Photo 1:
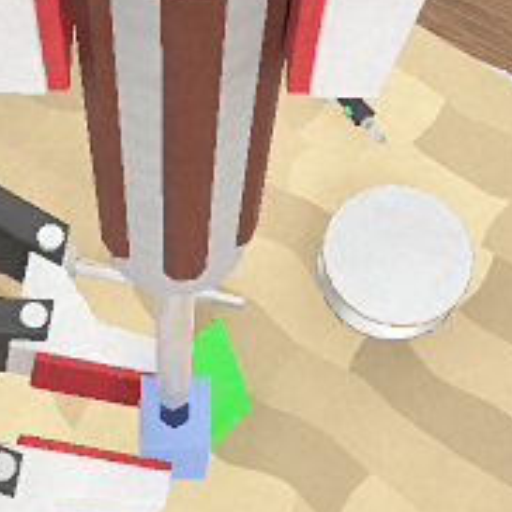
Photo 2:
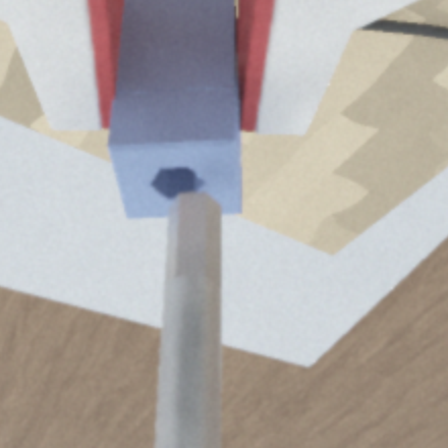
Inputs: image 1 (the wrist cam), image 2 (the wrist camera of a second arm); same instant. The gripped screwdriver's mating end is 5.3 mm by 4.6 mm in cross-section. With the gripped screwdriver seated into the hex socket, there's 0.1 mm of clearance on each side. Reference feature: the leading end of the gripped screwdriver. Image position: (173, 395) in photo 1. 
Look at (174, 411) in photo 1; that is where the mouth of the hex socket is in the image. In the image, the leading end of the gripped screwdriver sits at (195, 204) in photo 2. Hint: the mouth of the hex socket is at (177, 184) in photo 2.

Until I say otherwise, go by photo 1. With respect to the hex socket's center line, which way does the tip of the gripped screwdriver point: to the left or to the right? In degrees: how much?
0°

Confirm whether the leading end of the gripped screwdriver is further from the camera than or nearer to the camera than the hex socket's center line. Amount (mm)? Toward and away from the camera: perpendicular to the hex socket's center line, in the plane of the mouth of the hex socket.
1.9 mm further
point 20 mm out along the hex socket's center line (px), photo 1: (175, 376)
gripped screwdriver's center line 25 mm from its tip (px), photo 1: (173, 348)
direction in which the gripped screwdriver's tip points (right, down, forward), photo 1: [0.00, 0.44, 0.90]
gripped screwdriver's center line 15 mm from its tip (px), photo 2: (191, 340)
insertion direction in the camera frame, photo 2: [0.03, -0.77, 0.64]
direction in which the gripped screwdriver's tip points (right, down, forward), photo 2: [0.03, -0.77, 0.64]
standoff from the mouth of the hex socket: 2.9 mm
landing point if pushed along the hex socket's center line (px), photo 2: (196, 181)
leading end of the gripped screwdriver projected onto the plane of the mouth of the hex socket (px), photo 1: (173, 400)
